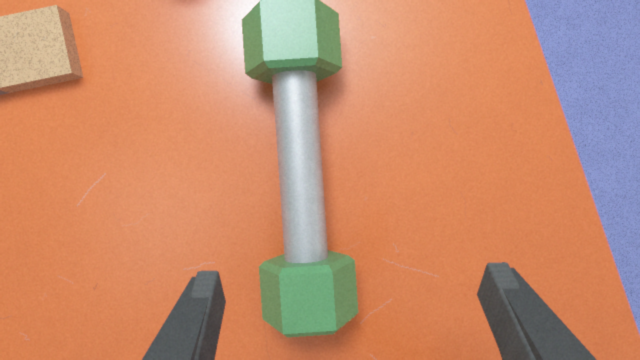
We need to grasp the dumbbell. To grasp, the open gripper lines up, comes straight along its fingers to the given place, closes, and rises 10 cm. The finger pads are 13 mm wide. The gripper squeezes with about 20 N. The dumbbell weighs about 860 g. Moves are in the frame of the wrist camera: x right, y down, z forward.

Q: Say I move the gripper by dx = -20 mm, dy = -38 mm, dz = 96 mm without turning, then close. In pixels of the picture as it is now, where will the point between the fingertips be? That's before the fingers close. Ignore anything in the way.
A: [301, 169]

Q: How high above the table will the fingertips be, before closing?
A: 25 mm

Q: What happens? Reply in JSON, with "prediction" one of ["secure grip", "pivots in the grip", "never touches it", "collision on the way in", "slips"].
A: {"prediction": "secure grip"}

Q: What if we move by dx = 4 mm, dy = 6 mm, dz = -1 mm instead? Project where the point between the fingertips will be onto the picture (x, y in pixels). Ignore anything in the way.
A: [365, 303]

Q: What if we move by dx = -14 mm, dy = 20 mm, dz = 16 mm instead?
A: [309, 327]

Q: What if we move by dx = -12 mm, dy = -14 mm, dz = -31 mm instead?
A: [312, 256]

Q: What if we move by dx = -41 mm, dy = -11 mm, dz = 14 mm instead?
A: [230, 241]

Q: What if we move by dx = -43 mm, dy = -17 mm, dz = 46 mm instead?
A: [243, 215]

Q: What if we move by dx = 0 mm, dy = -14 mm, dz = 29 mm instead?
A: [346, 227]

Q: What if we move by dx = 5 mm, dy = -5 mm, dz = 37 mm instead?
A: [356, 246]

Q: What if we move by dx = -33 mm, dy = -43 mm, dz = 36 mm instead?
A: [263, 152]
